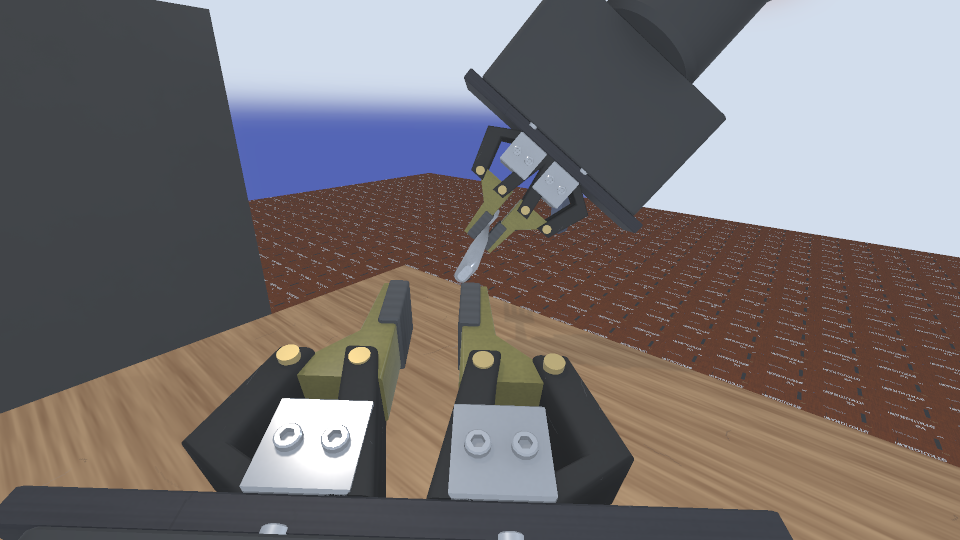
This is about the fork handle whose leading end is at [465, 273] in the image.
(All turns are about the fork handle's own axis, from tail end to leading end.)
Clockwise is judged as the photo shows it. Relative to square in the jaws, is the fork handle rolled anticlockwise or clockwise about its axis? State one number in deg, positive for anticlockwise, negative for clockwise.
-1
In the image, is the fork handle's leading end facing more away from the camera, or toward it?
Toward
